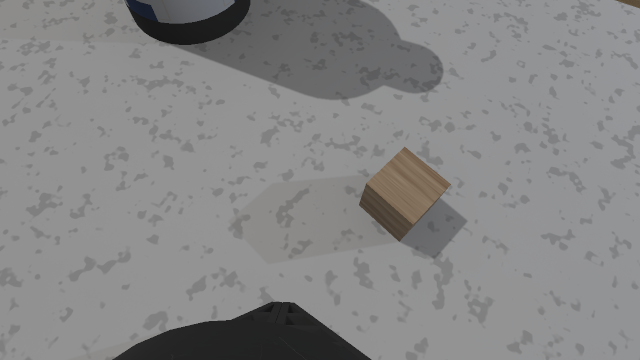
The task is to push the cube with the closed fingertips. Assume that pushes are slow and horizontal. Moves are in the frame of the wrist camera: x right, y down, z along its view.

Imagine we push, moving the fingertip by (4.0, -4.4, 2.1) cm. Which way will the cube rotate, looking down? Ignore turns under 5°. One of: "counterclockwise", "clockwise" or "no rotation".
clockwise

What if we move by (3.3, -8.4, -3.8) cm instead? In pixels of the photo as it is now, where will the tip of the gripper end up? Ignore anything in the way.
(394, 45)

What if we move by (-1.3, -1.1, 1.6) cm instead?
(254, 273)
